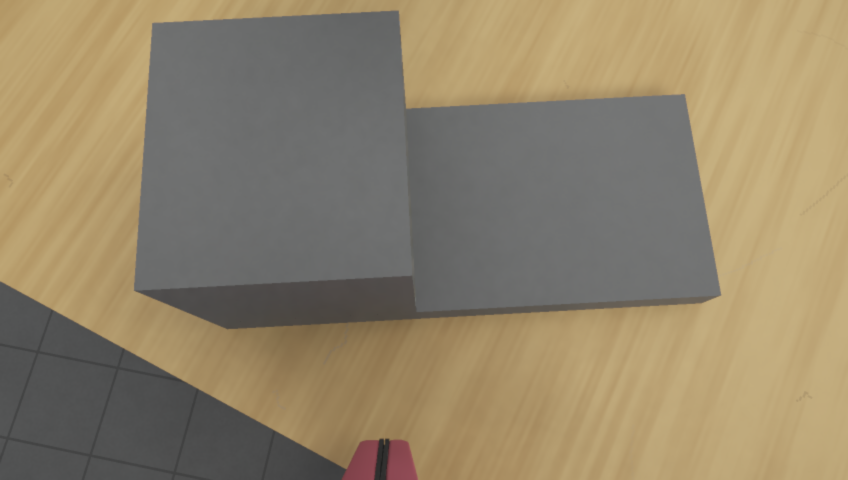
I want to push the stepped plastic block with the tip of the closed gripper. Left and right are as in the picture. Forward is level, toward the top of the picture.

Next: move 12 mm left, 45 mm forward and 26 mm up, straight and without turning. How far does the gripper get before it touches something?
About 34 mm
